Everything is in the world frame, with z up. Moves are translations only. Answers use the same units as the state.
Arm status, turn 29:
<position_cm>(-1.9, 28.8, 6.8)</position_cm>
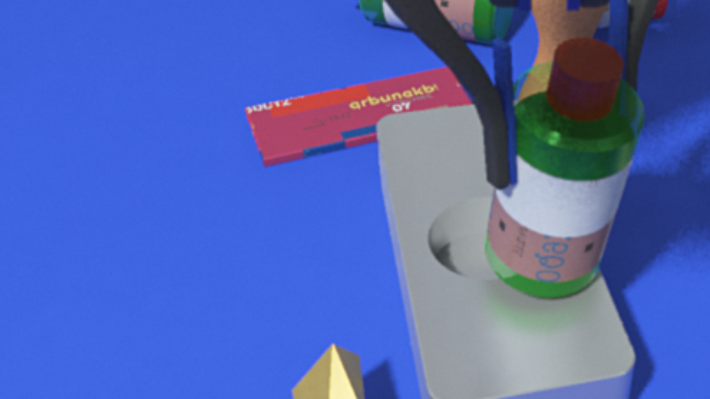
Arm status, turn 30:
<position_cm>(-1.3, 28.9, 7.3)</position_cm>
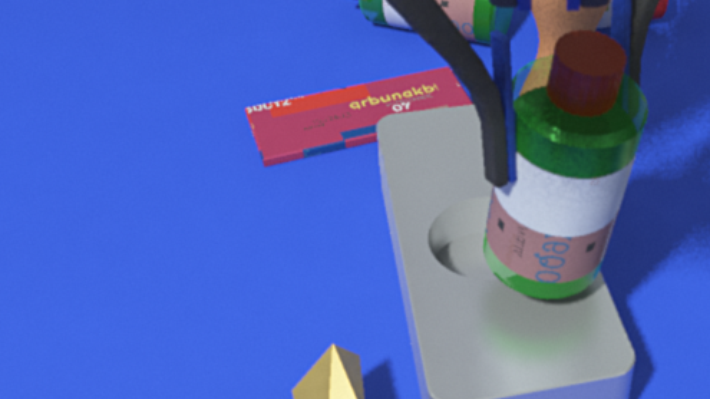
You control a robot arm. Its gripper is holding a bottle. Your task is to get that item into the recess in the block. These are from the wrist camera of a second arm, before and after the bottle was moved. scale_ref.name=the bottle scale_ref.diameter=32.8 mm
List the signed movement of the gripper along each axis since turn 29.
(0.6, 0.1, 0.5)
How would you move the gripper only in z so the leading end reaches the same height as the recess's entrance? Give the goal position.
(-1.3, 28.9, 6.5)
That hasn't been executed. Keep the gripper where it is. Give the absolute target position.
(-1.3, 28.9, 7.3)
